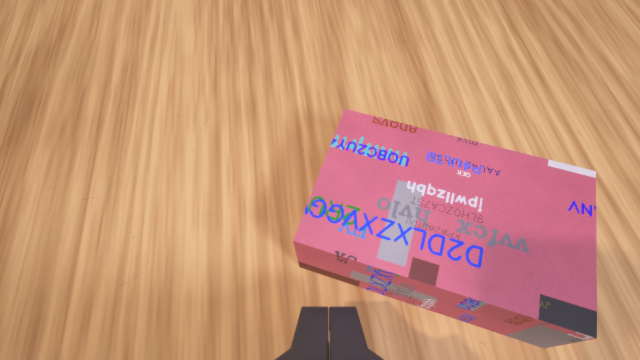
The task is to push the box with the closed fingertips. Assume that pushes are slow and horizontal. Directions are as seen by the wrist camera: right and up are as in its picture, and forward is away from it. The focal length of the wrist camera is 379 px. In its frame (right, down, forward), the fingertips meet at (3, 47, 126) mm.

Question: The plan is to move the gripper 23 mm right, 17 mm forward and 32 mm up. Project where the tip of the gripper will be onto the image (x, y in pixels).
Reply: (389, 220)

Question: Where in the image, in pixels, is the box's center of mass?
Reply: (438, 222)

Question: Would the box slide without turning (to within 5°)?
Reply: No.

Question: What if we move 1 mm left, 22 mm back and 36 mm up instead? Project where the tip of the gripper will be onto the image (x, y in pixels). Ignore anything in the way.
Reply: (325, 220)
